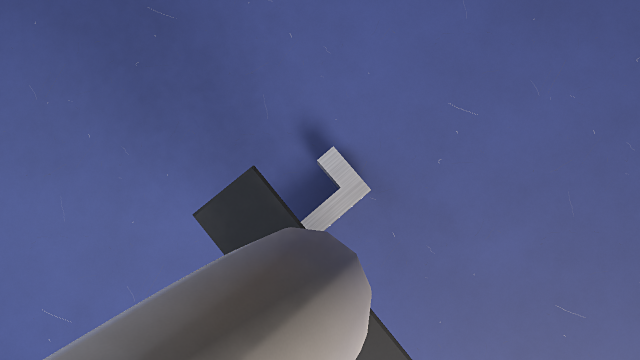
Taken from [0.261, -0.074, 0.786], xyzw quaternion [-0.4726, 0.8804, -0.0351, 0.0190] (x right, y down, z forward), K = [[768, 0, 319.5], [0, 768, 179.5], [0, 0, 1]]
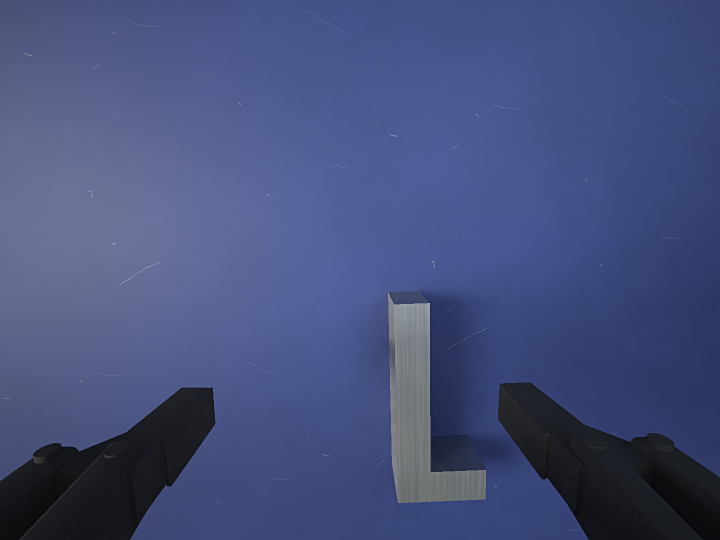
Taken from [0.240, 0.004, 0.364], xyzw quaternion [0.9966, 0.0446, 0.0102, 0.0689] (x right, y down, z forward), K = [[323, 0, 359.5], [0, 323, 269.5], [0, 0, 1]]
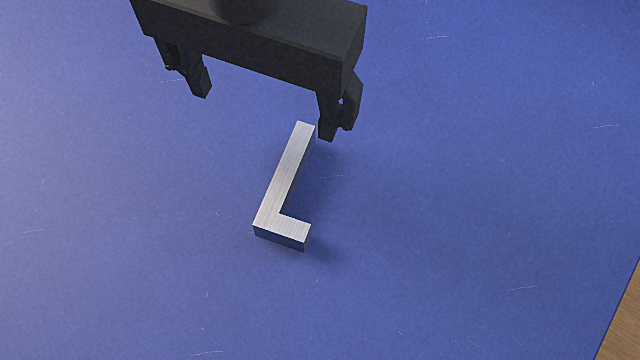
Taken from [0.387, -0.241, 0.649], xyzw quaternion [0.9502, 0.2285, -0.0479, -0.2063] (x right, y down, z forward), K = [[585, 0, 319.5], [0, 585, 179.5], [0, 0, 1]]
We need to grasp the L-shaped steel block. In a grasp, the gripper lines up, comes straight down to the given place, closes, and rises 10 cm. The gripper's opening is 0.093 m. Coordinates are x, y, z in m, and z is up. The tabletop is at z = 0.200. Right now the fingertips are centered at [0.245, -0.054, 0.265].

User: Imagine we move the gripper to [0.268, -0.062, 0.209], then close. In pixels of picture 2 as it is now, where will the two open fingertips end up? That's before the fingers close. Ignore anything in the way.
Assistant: [308, 362] and [491, 359]

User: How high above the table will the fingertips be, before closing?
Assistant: 0.009 m

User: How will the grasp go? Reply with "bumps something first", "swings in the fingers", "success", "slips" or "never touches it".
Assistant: success

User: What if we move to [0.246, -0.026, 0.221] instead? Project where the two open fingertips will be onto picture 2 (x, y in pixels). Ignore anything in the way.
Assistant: [260, 294] and [465, 291]

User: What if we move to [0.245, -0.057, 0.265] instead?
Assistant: [214, 414] and [496, 410]
